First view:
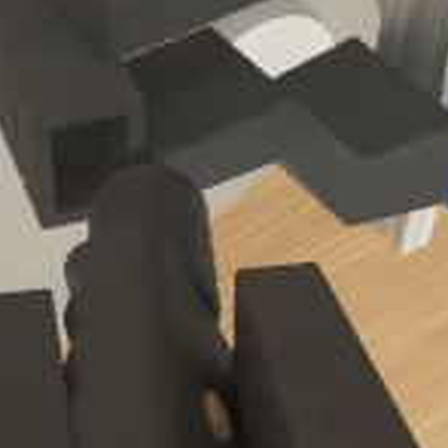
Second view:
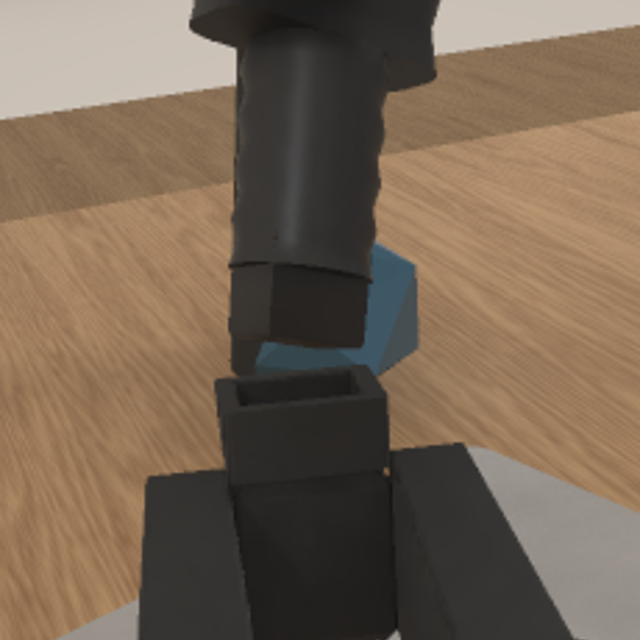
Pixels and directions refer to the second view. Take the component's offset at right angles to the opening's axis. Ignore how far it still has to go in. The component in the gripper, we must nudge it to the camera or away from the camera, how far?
Away from the camera, 4.3 mm.

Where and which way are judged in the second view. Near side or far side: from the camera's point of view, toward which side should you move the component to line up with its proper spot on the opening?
Far side

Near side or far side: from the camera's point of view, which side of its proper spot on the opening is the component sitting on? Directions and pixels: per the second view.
Near side

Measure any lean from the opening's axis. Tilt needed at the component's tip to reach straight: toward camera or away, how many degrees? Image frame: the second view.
Away, 17°

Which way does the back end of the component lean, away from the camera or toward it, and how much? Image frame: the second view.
Away from the camera, 17 degrees.

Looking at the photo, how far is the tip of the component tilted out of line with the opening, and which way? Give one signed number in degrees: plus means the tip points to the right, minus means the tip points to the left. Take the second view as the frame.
-9°
